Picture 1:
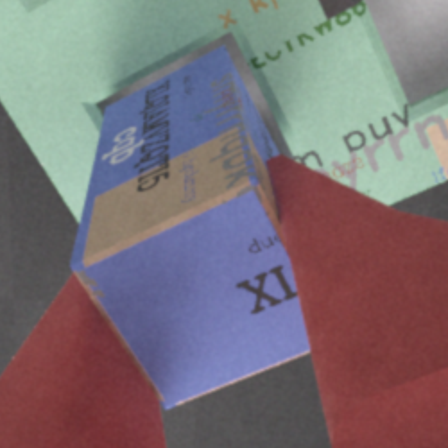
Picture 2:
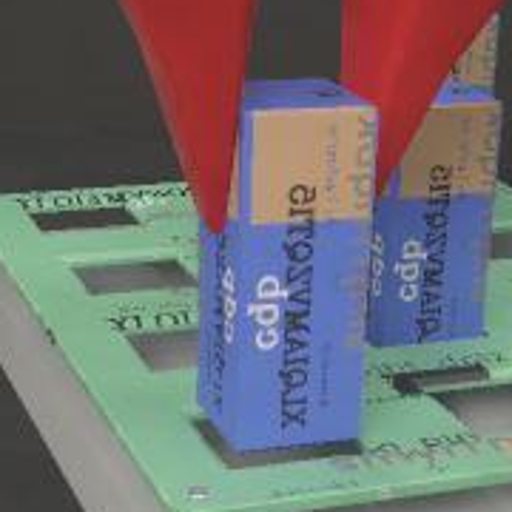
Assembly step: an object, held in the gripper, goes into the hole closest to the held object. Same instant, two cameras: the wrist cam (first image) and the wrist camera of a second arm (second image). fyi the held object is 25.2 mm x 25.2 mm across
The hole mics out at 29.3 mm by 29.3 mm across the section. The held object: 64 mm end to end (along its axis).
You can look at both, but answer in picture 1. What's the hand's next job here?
It's lined up and straight, so guide it straight in.

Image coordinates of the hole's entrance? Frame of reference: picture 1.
[196, 135]

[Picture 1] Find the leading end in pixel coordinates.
[193, 131]

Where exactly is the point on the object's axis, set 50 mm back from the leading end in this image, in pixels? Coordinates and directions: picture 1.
[203, 253]

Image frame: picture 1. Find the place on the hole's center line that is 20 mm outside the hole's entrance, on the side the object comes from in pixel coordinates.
[198, 175]

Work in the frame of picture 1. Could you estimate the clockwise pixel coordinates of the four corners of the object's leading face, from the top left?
[112, 107], [221, 50], [274, 154], [168, 204]

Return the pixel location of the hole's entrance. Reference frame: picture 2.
[277, 427]

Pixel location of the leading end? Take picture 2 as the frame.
[275, 424]

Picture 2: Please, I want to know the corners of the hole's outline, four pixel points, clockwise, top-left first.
[185, 408], [319, 392], [374, 447], [231, 465]

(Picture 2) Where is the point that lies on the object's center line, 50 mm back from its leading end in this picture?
[284, 171]

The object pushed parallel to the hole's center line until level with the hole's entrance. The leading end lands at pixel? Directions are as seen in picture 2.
[275, 425]

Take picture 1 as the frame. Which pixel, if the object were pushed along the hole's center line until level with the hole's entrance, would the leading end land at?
[193, 130]

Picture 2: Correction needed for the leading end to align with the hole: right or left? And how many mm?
Right, 0.4 mm
